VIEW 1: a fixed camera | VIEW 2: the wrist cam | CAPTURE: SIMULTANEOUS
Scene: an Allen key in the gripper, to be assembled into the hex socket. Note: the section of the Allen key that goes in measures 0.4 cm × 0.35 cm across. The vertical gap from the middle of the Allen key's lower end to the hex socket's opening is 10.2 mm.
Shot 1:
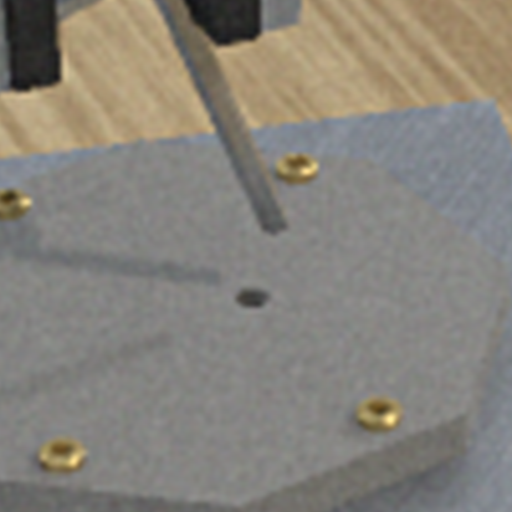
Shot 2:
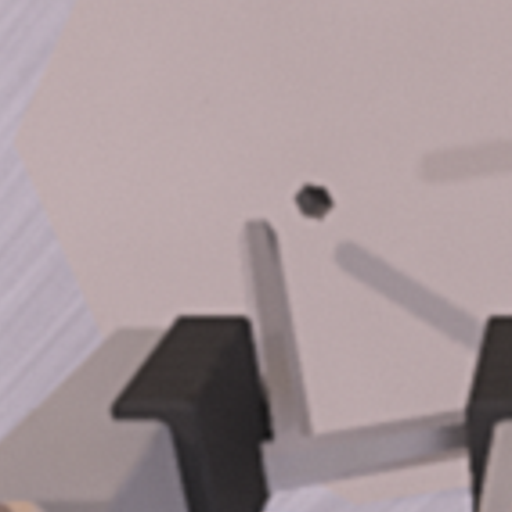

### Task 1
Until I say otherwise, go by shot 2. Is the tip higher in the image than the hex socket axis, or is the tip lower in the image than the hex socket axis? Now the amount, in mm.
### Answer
Higher, 0.3 mm
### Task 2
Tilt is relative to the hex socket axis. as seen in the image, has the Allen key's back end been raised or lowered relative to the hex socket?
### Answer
it's been lowered.
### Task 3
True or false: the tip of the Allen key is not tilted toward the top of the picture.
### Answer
False
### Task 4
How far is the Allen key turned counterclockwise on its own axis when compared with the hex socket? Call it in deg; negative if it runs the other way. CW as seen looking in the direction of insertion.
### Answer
12
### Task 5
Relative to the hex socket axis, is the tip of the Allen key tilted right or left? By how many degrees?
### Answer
Left, 18°
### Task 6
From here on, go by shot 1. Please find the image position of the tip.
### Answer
x=277, y=226
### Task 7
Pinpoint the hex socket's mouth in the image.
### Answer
x=252, y=298
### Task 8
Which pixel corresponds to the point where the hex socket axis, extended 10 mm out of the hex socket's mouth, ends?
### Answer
x=249, y=233
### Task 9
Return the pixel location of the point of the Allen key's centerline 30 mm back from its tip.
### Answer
x=193, y=45
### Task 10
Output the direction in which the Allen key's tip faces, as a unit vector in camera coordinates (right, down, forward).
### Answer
[0.35, 0.76, 0.54]
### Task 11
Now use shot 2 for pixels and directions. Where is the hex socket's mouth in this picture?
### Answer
x=314, y=202
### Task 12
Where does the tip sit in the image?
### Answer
x=257, y=233
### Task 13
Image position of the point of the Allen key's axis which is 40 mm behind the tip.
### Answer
x=287, y=434
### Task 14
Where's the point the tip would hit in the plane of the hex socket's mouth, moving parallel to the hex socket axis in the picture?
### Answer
x=281, y=199
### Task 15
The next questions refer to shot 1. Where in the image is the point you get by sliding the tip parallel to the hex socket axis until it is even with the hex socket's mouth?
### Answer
x=280, y=292
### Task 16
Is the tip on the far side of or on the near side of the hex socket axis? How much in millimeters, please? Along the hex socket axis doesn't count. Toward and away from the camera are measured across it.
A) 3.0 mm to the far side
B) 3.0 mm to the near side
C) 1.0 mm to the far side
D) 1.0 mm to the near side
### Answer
C
